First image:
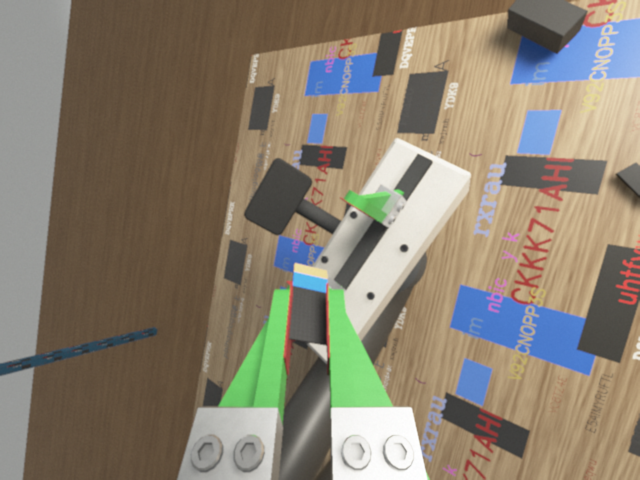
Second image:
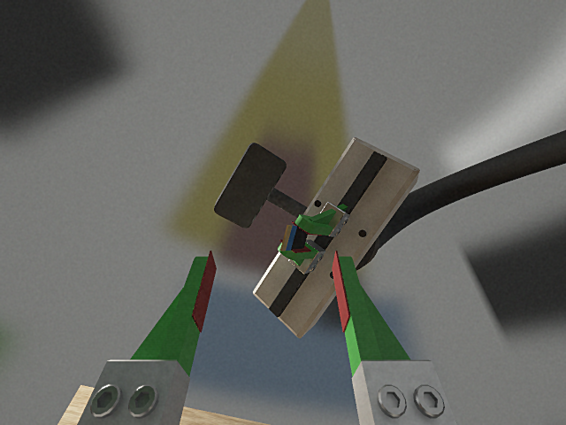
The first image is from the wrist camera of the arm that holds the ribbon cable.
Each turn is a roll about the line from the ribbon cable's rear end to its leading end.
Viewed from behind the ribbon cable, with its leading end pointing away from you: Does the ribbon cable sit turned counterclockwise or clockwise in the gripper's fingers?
Clockwise
